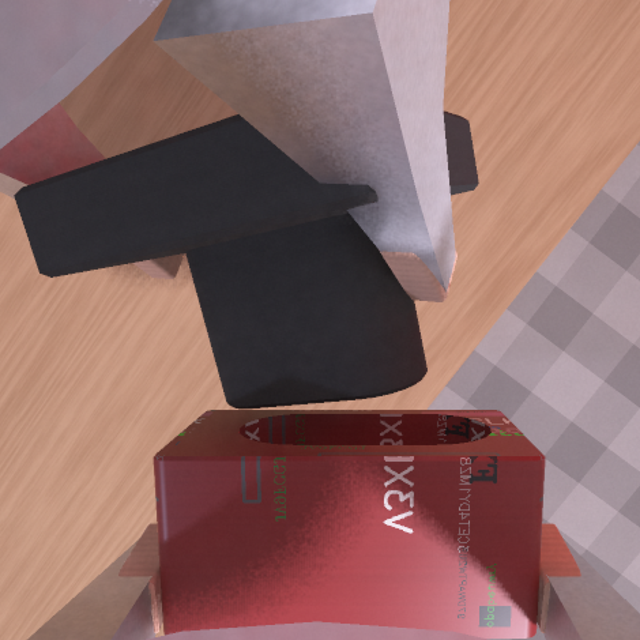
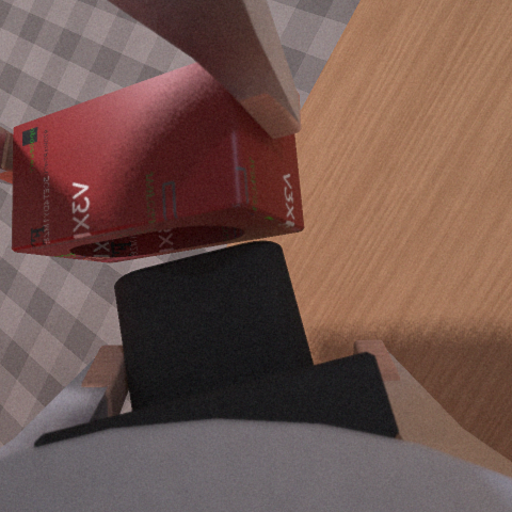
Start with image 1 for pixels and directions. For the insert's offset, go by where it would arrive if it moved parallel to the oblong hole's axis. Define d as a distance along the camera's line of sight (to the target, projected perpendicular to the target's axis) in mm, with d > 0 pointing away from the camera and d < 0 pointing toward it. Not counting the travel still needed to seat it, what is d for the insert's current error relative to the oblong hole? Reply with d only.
6.5
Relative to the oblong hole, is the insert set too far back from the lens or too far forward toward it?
Too far back from the lens, 6.5 mm.
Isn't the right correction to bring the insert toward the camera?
Yes
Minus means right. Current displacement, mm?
7.5 mm
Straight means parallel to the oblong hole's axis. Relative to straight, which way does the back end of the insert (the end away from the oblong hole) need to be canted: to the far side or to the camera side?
Far side
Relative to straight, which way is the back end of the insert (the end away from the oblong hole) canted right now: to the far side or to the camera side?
Camera side
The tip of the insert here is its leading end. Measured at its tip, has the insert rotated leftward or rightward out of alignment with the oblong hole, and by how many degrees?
Rightward, 12.0°
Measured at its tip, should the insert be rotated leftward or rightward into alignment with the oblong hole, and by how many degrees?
Leftward, 12.0°
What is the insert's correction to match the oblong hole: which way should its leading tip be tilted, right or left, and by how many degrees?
Left, 12.0 degrees
